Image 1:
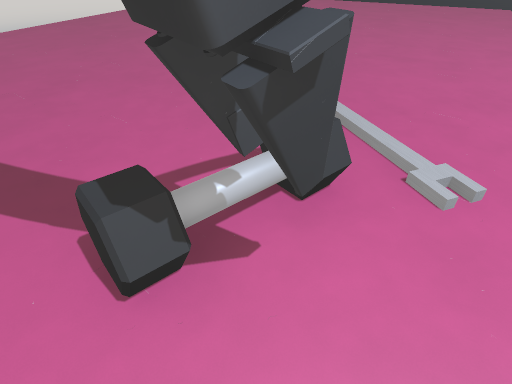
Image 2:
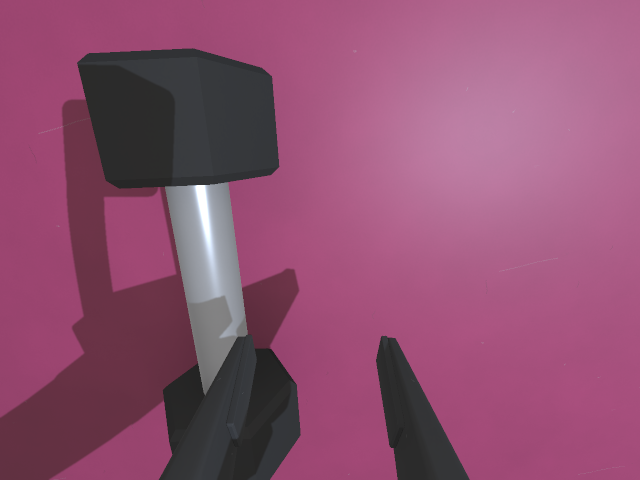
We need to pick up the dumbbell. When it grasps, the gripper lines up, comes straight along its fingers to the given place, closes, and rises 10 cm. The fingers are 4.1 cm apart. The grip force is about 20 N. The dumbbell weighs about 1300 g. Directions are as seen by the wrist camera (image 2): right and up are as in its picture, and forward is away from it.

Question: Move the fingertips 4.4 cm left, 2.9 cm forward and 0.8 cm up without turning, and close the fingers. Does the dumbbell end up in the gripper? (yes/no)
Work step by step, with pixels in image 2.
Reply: Open fingertips: (167, 305) and (263, 306)
Their height above the table: 3.7 cm
Way in: clear.
The fingers overlap it by 0.6 cm from their tips.
They meet a corner or a slope.
That's too steep for friction to hold.
Answer: no

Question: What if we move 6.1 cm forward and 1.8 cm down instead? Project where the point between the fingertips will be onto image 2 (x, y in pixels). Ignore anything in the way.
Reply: (317, 341)
